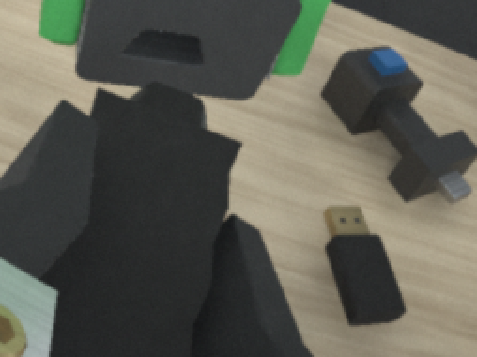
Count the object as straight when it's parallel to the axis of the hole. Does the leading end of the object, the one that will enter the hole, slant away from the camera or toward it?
away
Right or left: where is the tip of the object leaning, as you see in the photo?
right
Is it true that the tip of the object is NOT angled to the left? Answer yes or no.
yes
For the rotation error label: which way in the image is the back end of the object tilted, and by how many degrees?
Left, 17°
